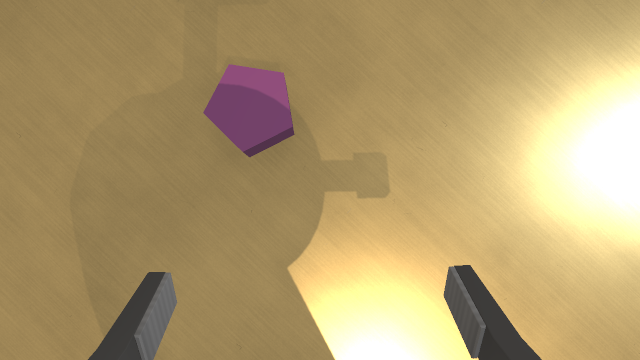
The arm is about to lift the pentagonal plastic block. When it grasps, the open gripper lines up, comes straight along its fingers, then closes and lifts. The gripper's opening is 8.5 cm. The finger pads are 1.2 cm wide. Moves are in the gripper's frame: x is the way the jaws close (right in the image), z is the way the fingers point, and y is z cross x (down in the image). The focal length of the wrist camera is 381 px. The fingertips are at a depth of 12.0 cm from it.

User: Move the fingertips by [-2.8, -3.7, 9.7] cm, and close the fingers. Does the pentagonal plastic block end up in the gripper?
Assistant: Yes.

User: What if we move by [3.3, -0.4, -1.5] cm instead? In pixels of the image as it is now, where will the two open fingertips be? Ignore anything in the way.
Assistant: [276, 311] and [582, 303]
